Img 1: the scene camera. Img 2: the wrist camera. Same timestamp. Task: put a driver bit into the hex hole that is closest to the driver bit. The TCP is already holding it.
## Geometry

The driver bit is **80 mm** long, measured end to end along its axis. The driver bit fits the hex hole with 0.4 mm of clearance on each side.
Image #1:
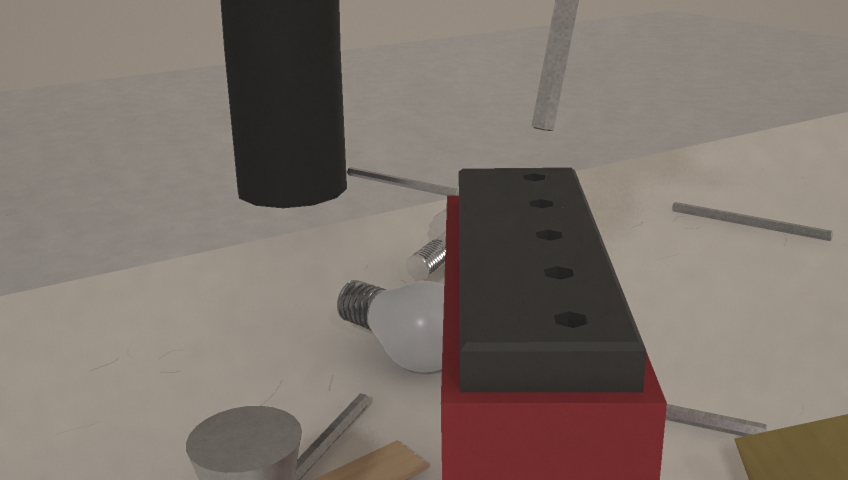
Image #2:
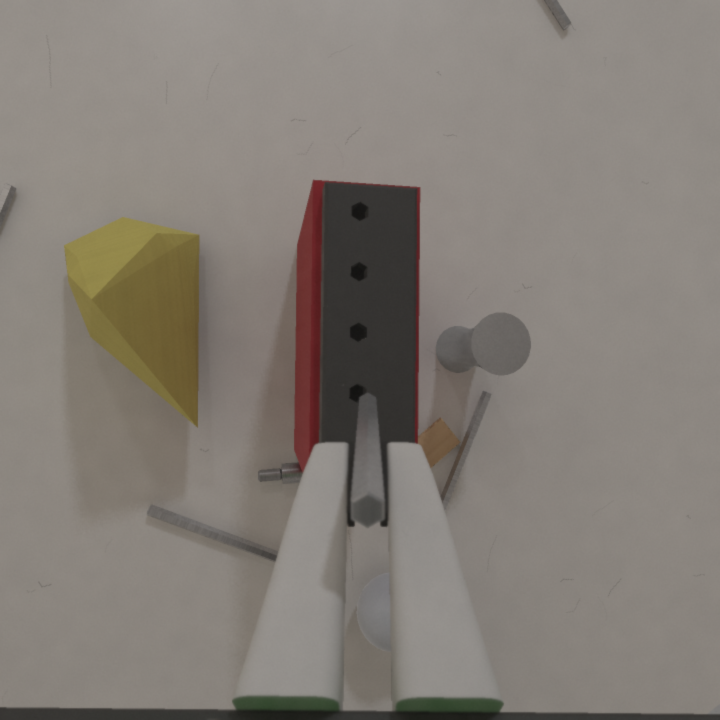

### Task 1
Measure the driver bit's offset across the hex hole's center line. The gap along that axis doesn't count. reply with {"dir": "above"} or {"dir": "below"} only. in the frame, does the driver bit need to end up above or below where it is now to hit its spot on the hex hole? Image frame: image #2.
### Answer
{"dir": "above"}
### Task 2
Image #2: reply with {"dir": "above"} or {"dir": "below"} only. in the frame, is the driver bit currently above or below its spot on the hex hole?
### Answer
{"dir": "below"}
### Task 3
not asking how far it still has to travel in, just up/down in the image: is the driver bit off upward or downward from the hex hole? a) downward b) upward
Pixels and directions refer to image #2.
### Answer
a
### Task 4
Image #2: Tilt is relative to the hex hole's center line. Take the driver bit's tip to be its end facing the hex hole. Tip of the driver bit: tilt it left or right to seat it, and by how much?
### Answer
Left by 10°
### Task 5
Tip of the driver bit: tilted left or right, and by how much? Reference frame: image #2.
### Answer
Right by 10°
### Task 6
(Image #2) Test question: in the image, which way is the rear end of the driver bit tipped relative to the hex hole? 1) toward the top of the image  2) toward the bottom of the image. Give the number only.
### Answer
2
